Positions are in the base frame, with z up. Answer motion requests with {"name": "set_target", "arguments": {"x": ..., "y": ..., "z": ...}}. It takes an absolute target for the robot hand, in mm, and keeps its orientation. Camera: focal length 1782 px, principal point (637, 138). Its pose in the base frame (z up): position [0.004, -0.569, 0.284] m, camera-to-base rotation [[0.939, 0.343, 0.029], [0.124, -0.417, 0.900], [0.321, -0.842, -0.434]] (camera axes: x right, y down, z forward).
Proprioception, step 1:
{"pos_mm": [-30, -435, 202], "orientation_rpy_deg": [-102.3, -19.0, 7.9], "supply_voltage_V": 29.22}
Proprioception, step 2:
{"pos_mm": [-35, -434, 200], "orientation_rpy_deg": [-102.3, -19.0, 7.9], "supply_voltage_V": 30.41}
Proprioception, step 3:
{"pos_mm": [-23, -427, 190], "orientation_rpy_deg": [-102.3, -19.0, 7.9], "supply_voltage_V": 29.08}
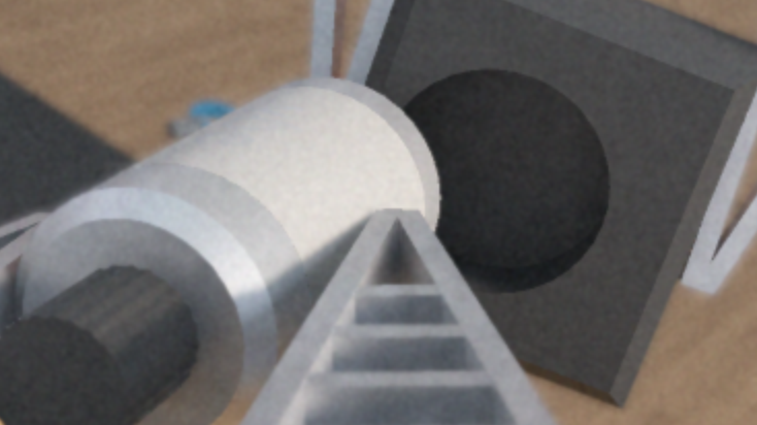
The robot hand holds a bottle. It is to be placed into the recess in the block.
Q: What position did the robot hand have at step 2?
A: [-35, -434, 200]

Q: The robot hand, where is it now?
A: [-23, -427, 190]

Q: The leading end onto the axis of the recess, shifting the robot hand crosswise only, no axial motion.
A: {"name": "set_target", "arguments": {"x": -8, "y": -426, "z": 195}}
